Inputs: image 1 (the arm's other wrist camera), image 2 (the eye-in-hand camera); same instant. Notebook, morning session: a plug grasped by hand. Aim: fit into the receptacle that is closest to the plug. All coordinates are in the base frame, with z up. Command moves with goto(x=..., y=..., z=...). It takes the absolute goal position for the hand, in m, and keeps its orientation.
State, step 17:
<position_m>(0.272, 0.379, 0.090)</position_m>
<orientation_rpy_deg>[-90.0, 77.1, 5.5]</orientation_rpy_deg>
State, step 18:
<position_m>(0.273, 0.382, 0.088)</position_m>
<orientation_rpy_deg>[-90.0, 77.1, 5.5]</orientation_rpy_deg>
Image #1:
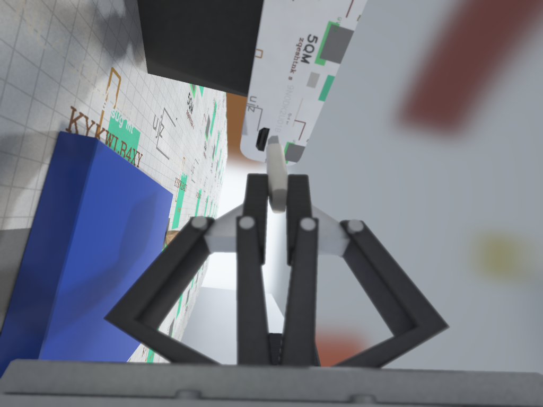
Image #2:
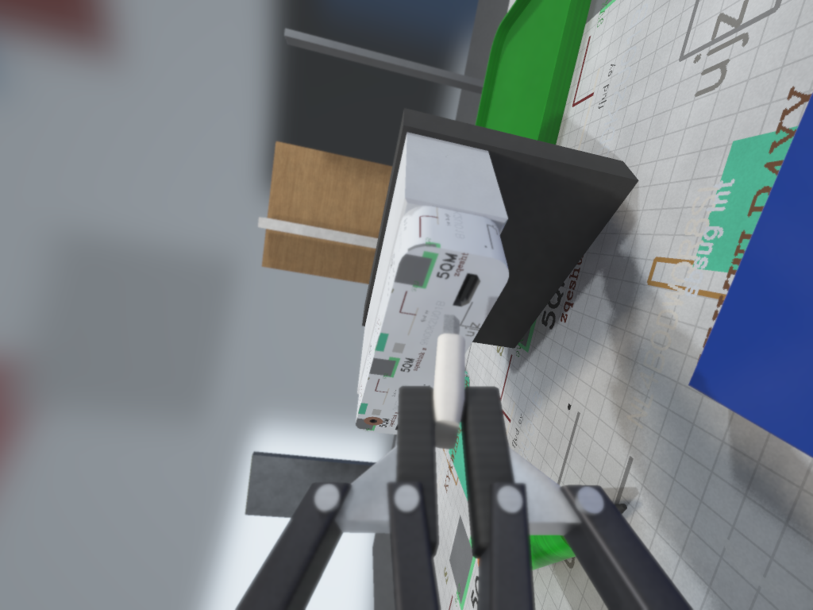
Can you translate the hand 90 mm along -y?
goto(x=0.273, y=0.292, z=0.088)
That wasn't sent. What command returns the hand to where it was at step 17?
goto(x=0.272, y=0.379, z=0.090)
